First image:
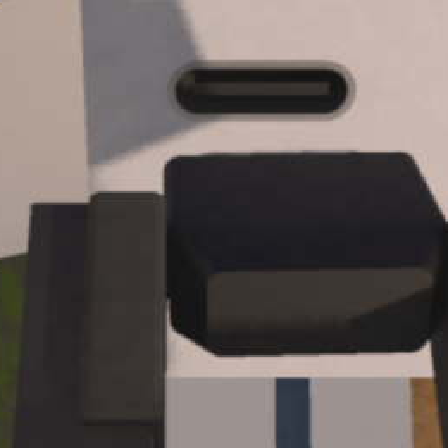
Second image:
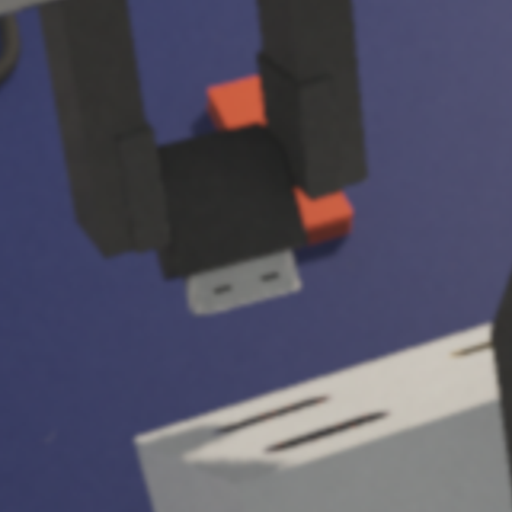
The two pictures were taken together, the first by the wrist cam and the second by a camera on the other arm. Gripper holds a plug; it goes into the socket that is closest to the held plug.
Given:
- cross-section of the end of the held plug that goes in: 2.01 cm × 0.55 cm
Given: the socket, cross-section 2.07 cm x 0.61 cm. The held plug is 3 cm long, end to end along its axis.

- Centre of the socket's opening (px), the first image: [261, 91]
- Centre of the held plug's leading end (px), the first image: [280, 173]
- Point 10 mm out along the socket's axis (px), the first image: [266, 129]
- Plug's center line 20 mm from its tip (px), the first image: [304, 259]
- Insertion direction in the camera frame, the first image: [0.00, -0.55, 0.83]
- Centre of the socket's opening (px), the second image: [272, 414]
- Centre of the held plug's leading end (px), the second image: [246, 302]
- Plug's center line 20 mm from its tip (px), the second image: [218, 192]
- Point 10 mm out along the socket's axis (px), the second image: [257, 360]
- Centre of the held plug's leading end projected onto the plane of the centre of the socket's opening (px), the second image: [276, 413]
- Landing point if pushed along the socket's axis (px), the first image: [269, 91]
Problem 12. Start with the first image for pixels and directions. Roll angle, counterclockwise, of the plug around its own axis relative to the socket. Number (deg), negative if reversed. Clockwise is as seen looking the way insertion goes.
0
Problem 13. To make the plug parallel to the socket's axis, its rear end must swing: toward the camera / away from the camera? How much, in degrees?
5° away
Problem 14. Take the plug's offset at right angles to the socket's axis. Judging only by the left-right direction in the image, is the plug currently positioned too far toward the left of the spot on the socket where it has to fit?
No
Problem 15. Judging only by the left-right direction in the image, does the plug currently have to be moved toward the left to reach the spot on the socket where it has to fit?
Yes
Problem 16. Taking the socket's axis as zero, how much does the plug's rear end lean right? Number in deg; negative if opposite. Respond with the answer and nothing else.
3
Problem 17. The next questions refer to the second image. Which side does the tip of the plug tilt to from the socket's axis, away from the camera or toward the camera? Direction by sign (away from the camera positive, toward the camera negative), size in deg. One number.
-6
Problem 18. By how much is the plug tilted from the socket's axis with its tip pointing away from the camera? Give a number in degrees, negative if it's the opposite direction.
-6
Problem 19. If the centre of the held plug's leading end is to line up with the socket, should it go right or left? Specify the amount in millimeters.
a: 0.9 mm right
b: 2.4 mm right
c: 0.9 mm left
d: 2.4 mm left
c
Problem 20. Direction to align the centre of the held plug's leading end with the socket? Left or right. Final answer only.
Left
